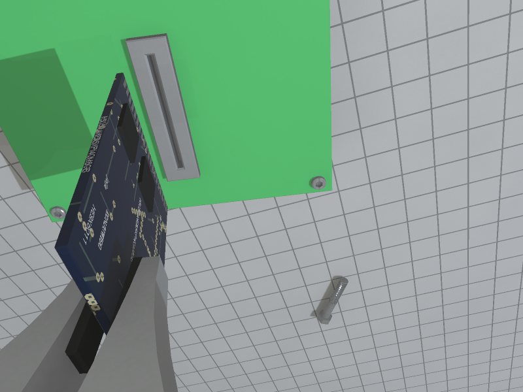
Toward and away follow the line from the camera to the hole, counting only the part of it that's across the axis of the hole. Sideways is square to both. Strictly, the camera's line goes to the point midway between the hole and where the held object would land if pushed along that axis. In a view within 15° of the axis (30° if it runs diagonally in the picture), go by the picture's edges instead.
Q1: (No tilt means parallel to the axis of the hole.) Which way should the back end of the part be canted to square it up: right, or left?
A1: It should be canted left.
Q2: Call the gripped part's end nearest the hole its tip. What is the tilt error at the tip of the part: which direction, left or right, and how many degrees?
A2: Left, 6°
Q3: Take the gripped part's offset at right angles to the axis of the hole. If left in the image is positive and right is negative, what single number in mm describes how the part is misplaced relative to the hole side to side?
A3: +3.0 mm
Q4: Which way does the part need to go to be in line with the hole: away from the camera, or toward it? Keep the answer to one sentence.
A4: It needs to go away from the camera.
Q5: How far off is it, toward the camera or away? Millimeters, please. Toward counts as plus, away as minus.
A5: +6.4 mm
